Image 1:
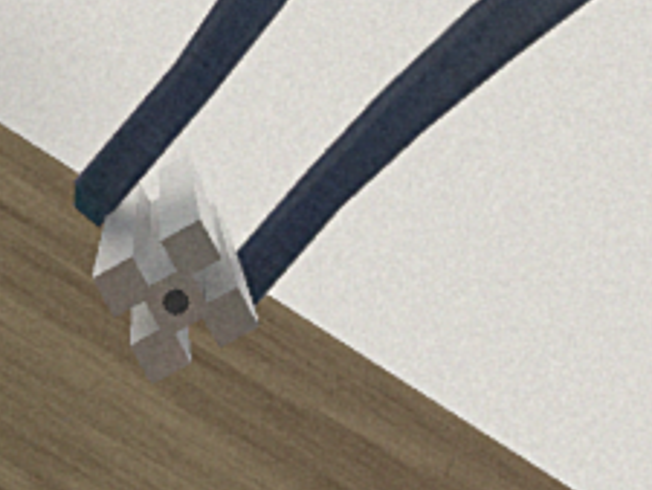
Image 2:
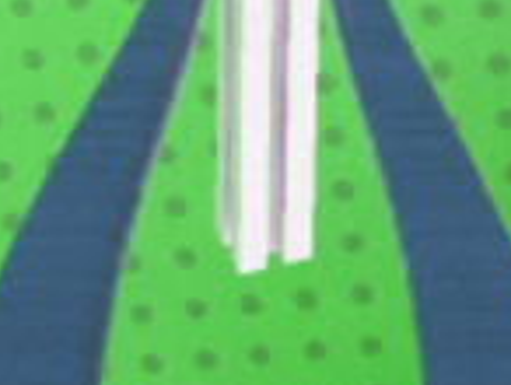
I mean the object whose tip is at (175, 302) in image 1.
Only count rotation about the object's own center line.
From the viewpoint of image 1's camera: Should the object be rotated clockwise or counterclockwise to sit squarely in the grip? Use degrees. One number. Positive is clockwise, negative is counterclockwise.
-21

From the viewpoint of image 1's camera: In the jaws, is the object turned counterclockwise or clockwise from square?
clockwise
